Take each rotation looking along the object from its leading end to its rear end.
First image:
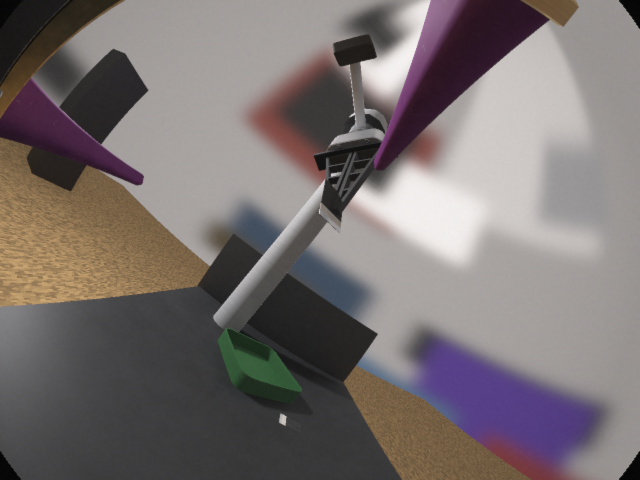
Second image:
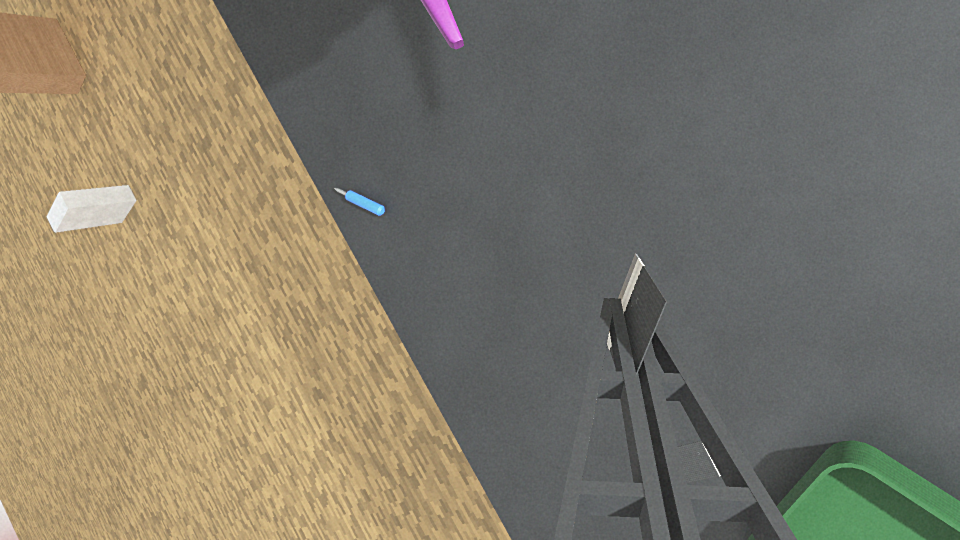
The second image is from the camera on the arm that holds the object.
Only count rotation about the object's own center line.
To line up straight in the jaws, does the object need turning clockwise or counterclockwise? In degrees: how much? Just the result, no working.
15 degrees clockwise
